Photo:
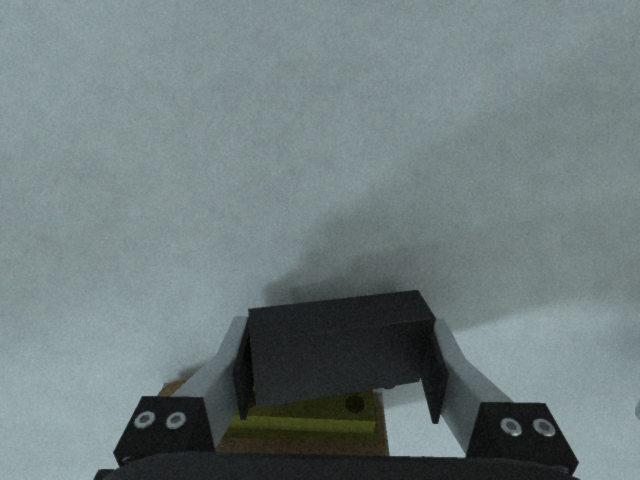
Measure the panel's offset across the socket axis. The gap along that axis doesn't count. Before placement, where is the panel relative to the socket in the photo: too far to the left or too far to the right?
It's too far to the right.

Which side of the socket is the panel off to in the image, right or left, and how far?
Right, 13 mm

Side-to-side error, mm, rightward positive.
13 mm

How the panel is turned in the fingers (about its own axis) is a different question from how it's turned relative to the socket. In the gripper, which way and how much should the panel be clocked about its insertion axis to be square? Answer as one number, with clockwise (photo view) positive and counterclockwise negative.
13°

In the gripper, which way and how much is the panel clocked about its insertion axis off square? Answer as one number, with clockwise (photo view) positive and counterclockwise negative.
-13°

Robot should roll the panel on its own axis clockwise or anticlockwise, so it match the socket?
clockwise

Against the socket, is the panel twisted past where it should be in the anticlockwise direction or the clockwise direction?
anticlockwise
